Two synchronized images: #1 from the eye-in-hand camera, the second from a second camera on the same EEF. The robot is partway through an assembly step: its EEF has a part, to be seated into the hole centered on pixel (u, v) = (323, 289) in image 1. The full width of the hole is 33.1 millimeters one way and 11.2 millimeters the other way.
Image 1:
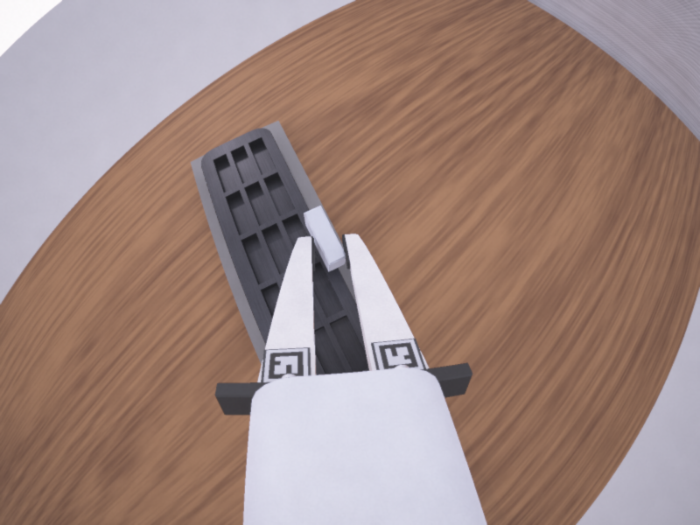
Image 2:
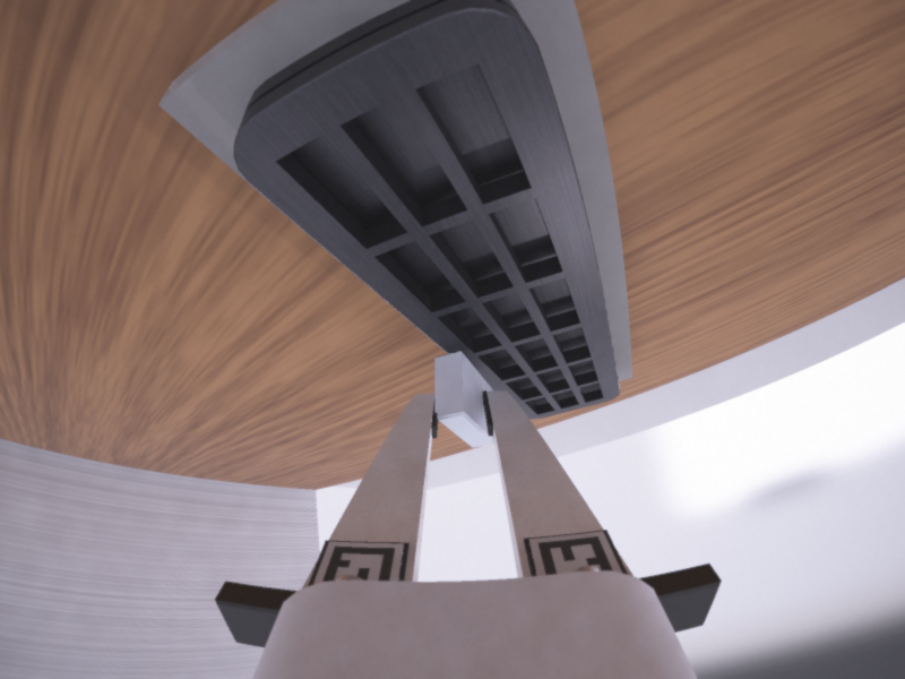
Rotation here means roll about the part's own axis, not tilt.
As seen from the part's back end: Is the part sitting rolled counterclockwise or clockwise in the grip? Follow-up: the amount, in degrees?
22 deg counterclockwise
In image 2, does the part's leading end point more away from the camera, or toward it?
Away
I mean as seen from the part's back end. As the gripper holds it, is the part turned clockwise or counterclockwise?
Counterclockwise
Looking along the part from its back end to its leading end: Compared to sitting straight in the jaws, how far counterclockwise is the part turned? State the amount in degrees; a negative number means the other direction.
22
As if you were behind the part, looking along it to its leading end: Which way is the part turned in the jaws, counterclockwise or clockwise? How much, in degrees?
22 deg counterclockwise
